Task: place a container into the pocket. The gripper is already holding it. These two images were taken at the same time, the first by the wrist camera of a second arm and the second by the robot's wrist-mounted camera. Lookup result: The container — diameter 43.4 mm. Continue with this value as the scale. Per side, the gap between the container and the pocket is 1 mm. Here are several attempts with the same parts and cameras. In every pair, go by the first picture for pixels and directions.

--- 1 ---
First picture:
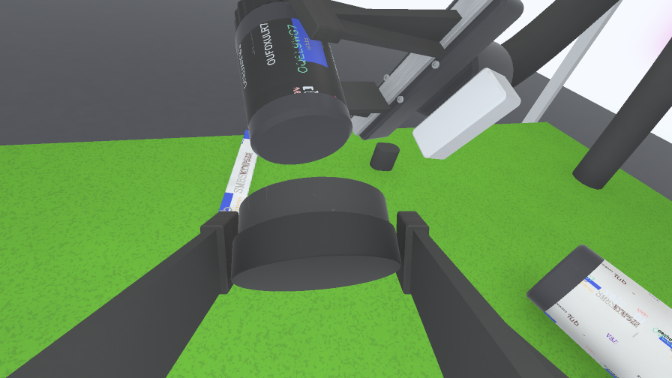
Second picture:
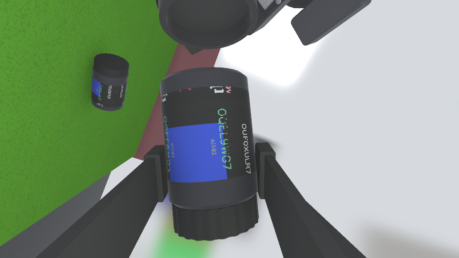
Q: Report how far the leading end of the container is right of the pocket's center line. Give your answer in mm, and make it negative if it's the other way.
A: -2.3
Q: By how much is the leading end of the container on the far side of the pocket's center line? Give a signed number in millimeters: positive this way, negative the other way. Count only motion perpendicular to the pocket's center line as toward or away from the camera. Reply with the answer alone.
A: 4.8
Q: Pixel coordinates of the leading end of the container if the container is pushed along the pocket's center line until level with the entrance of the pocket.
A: (308,215)

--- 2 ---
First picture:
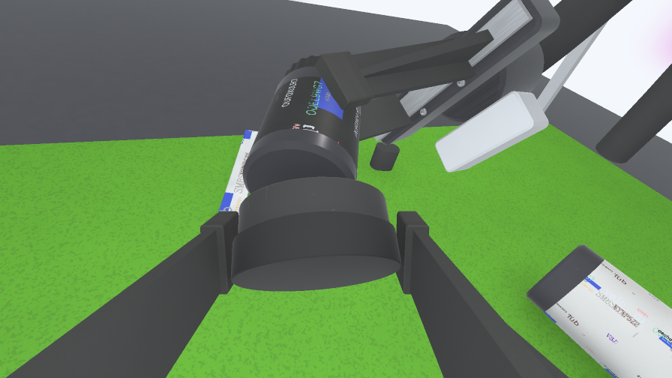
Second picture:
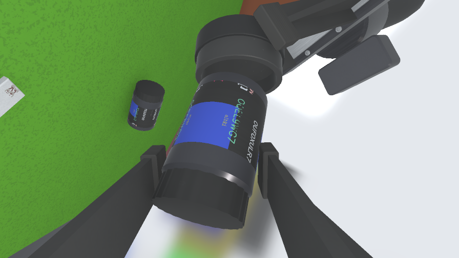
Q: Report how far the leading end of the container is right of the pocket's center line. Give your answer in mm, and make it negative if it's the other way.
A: -5.3
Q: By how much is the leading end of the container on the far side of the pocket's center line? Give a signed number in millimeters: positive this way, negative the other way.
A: 1.1
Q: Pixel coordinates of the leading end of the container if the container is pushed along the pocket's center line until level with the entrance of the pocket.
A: (299,212)

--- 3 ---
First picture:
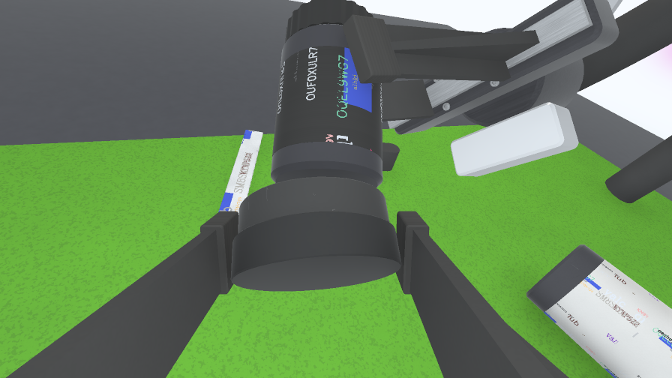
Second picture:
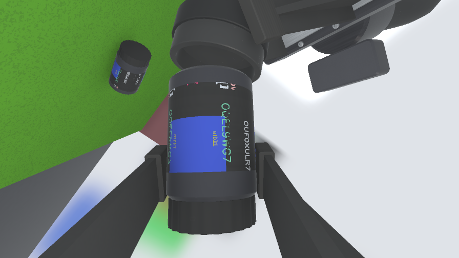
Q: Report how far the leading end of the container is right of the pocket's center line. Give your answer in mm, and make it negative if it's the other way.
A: 5.5
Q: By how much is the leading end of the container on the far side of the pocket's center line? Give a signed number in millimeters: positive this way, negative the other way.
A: 3.2
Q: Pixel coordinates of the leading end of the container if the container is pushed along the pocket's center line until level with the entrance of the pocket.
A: (329,211)

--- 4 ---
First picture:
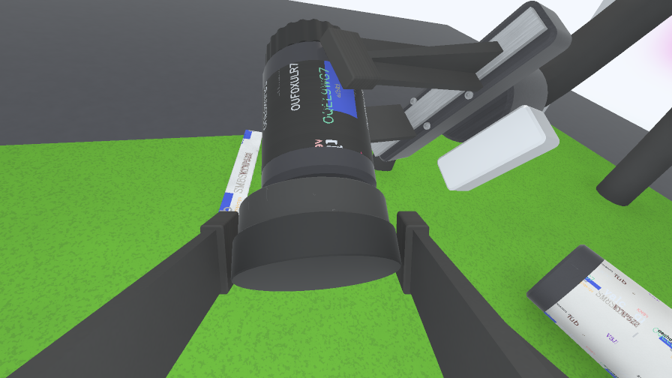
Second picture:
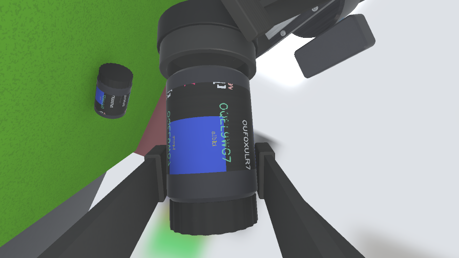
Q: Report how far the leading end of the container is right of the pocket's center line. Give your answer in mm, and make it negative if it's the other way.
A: 2.6
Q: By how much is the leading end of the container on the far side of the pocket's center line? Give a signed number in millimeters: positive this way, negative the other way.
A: 1.7
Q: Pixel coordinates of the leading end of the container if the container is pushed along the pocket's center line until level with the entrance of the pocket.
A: (321,211)
